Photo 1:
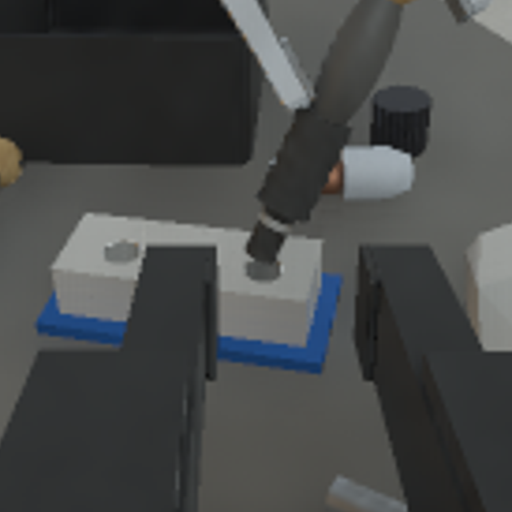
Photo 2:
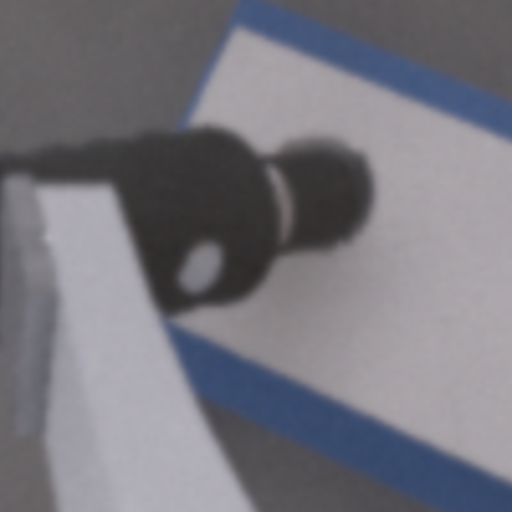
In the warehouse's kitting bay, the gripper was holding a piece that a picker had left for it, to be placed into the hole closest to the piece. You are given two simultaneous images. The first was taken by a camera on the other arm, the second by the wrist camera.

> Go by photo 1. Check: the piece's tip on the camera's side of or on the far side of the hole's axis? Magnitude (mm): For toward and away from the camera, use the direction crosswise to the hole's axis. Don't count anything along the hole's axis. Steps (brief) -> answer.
Photo 1: tip at (258, 256), hole at (264, 269)
Photo 2: tip at (322, 197), hole at (315, 193)
Let g be the gap along the axis, d the offset away from photo 1's camera, and s the offset to the right in photo 1
s ≈ -1.3 mm
In photo 1 it looks 3.3 mm out along the axis: 0.78 g + 0.63 d = 3.3
In photo 2 it looks -0.1 mm across the axis (down is positive): 0.87 d + 0.5 s = -0.1
Solving: g = 3.7 mm, d = 0.6 mm
=> far side, 0.6 mm
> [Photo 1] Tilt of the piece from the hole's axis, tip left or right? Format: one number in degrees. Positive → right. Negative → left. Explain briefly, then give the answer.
Tip at (258, 256)
50 mm back along its center line: (346, 77)
If it were straight, that would be at (255, 79)
The difference has a component of 95.4 px right
At about 4.32 px/mm, that's 95.4 / 4.32 = 22.1 mm
Its back end leans asin(22.1 / 50) = 26° that way, so its tip points left
=> -26
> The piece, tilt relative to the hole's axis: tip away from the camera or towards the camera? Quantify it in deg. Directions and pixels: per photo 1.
towards, 21°
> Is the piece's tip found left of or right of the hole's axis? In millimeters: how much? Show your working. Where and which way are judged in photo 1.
Tip at (258, 256), hole at (264, 269)
Gap along the axis ≈ 3.7 mm
Pushed straight in, it lands at (259, 267)
Its miss has a component of 5.1 px left
Scale that way ≈ 3.86 px/mm
Offset = 5.1 / 3.86 = 1.3 mm
=> left, 1.3 mm
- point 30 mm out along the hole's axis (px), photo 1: (262, 171)
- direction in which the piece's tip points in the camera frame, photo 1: [-0.42, 0.87, 0.27]
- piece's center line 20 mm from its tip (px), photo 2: (159, 224)
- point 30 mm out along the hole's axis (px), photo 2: (249, 133)
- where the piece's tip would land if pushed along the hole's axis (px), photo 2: (329, 203)
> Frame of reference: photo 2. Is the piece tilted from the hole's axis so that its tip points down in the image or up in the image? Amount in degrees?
up, 12°
